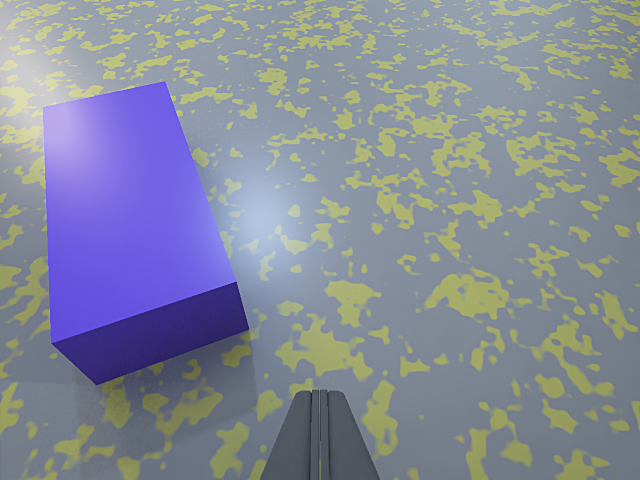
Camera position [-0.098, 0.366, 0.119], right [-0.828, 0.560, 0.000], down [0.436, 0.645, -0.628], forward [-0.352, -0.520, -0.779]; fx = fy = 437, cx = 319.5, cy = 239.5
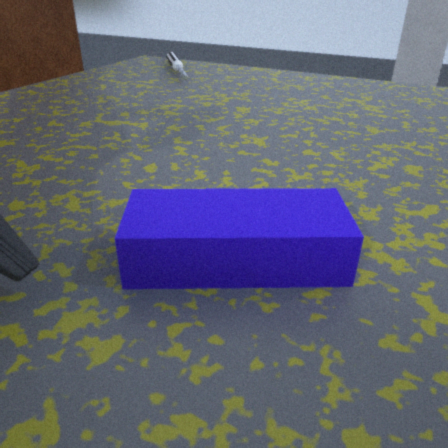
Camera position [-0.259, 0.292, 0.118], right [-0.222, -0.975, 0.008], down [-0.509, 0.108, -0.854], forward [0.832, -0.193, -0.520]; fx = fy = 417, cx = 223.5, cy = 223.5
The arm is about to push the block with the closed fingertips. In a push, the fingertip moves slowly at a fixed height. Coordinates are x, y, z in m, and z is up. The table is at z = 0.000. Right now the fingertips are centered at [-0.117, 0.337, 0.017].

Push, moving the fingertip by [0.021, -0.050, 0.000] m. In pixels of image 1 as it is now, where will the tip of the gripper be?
[153, 288]

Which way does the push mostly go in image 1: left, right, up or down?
left

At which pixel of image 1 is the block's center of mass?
[136, 207]

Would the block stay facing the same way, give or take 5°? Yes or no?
No
